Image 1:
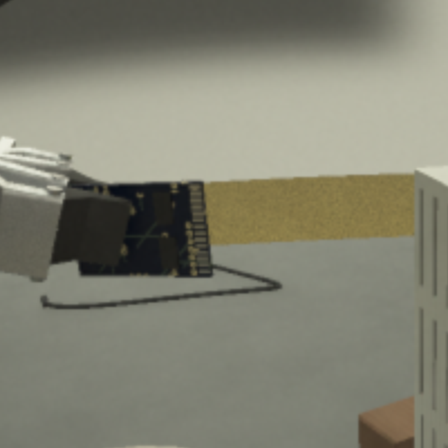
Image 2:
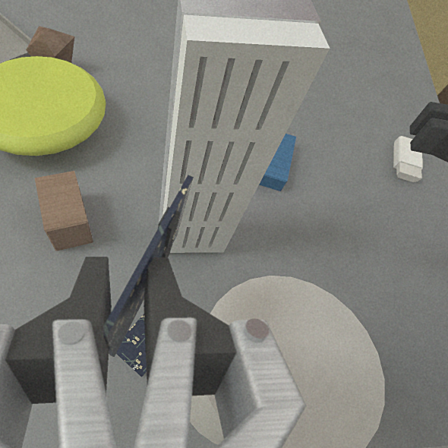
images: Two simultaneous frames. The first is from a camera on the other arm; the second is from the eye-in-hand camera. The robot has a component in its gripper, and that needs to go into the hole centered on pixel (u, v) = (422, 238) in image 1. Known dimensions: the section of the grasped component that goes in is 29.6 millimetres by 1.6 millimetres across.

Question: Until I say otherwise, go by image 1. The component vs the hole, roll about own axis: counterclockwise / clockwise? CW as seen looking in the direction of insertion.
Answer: Clockwise
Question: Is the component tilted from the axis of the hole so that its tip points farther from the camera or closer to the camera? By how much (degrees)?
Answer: Closer, 26.3 degrees
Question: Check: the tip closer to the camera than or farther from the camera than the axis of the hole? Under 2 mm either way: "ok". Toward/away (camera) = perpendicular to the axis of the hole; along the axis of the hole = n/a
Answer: Farther
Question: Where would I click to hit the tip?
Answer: (207, 229)
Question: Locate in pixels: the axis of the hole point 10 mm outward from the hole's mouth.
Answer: (390, 242)
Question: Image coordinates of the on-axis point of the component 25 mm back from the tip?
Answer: (132, 230)
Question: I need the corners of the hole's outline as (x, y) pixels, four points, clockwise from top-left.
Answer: (420, 188), (423, 190), (423, 288), (420, 285)
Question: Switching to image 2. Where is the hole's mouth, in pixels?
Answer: (196, 96)
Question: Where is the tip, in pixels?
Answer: (182, 208)
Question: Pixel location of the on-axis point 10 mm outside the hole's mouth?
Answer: (199, 112)
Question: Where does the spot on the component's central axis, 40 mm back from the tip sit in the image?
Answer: (120, 325)
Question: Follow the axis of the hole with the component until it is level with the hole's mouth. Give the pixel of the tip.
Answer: (170, 78)
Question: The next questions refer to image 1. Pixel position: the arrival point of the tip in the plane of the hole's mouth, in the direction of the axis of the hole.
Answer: (408, 208)
